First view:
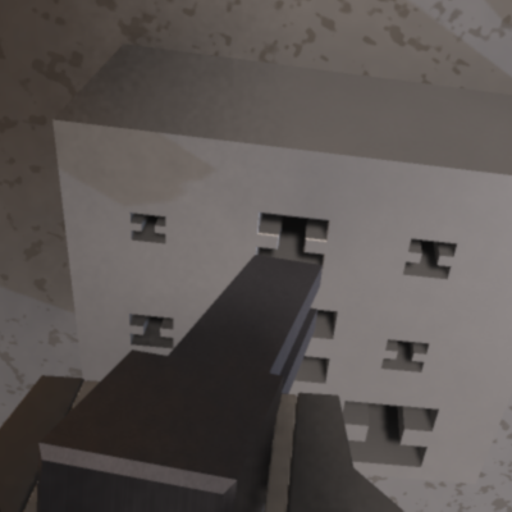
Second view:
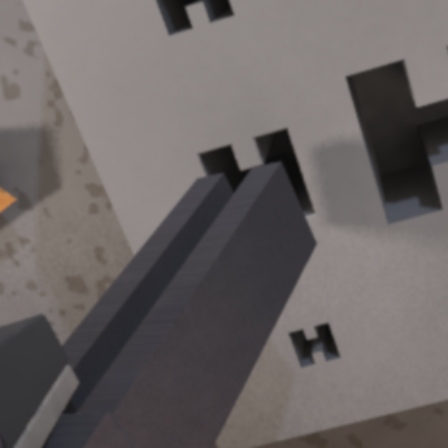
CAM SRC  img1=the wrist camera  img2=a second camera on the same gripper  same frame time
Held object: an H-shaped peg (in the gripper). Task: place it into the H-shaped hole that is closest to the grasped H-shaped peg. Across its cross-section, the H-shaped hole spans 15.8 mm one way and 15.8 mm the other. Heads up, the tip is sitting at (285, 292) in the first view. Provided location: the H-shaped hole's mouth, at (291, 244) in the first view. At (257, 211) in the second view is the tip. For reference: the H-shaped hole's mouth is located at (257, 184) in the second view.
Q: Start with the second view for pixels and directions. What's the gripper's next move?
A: Tilt the H-shaped peg's back end 10 degrees to the right and 19 degrees nearer to the camera, pivoting on its tip. Twist it 2 degrees clockwise, as seen from its back end. Shift the H-shaped peg 1.3 mm to the left and 1.0 mm further from the camera. Then slide it straight in.
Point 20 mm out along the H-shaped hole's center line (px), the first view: (283, 304)
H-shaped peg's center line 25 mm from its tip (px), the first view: (253, 345)
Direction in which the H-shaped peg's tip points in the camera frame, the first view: [0.11, -0.17, 0.98]
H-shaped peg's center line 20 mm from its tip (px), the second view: (204, 293)
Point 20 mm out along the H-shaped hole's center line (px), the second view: (243, 226)
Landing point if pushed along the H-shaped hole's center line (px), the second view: (266, 181)
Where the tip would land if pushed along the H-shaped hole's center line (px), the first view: (291, 249)

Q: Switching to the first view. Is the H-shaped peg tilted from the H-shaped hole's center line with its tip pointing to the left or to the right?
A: Right

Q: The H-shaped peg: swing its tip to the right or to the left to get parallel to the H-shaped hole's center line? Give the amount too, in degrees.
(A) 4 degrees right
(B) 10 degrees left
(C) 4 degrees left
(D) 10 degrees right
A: B
